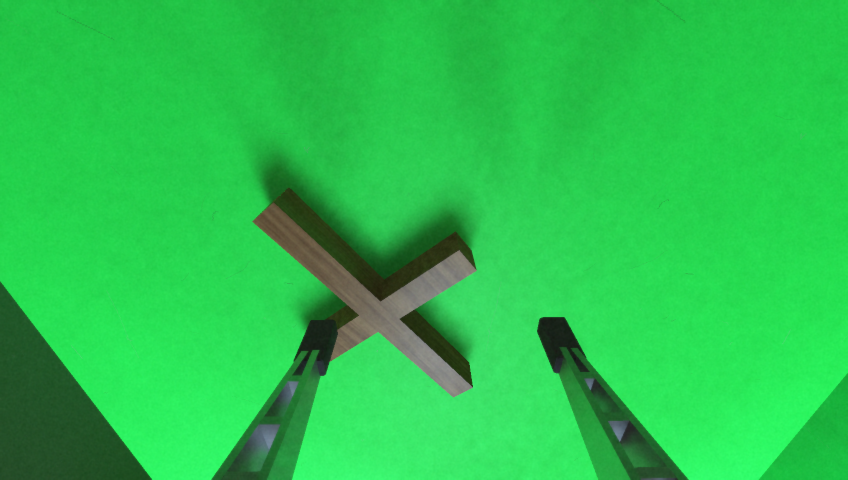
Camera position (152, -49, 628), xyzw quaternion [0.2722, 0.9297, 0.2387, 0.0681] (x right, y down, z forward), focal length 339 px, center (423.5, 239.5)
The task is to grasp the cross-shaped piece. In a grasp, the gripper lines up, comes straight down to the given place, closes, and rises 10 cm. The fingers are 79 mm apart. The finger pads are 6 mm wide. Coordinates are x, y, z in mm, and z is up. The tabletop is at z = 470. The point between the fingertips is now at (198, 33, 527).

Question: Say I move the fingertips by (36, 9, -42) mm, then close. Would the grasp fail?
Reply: No
